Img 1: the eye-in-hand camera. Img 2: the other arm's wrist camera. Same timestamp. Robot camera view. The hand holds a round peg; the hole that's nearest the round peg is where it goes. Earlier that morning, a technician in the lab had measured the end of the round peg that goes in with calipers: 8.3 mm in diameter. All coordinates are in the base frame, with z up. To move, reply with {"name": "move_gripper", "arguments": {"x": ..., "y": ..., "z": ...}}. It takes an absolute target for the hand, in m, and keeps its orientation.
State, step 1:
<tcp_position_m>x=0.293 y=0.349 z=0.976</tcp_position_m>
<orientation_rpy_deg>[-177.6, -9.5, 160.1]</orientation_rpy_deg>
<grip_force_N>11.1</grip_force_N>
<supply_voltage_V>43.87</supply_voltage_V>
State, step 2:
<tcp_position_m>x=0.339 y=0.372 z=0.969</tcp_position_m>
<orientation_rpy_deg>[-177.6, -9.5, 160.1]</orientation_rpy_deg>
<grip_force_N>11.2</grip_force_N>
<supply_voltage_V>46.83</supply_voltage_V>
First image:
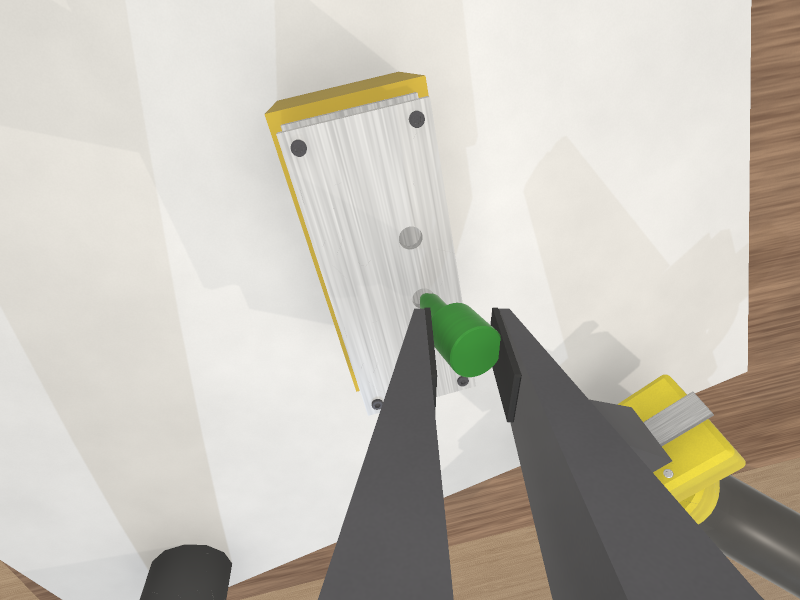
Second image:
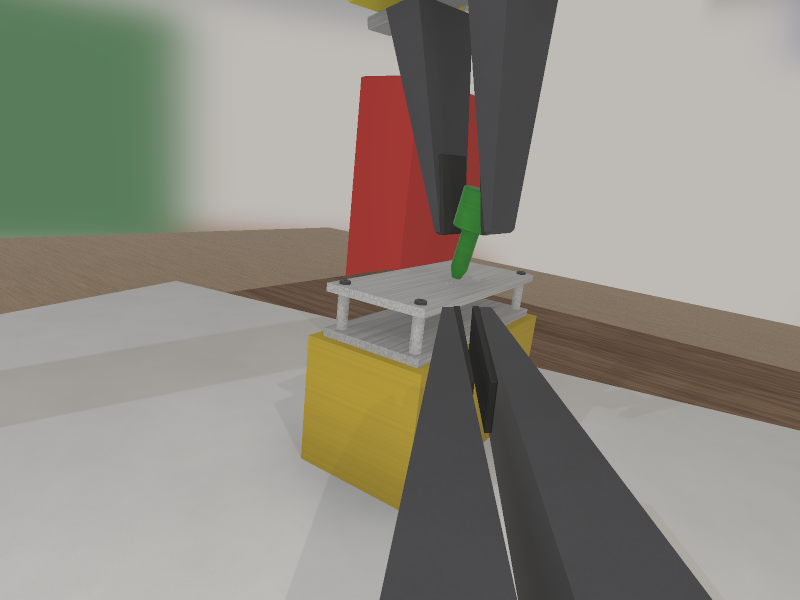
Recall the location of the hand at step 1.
x=0.293 y=0.349 z=0.976
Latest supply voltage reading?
46.83 V
